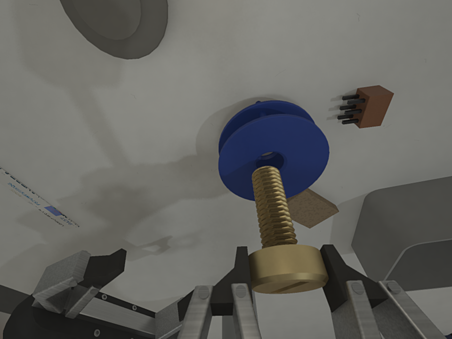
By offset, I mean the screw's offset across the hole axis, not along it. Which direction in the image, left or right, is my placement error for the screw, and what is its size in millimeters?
Left, 5.2 mm
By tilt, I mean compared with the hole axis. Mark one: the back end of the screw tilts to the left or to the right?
left
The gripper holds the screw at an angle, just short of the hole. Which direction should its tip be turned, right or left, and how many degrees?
Left, 3 degrees
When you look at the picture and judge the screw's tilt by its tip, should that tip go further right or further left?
The tip should go further left.
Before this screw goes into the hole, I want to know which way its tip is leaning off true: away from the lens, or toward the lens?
Toward the lens
